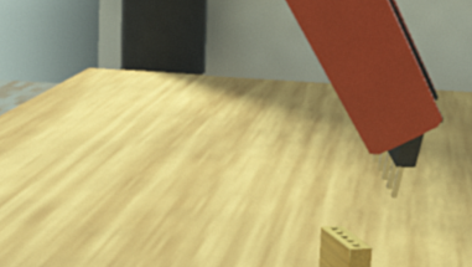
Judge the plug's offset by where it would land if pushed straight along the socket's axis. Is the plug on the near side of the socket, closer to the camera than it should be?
No
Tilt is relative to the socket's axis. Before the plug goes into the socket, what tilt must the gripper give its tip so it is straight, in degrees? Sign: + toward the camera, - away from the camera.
+19°
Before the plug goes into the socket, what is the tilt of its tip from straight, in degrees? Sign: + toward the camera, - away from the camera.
-19°
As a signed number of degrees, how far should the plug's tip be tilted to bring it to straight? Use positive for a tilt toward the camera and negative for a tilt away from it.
+19°
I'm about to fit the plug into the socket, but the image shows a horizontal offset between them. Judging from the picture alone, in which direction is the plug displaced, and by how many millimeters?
Right, 7.6 mm.
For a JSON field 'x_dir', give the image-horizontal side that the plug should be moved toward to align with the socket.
left
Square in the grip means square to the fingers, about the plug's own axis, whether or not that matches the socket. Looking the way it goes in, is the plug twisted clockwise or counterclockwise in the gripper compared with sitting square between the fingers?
It's twisted counterclockwise in the gripper.
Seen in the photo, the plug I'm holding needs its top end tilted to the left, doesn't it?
Yes
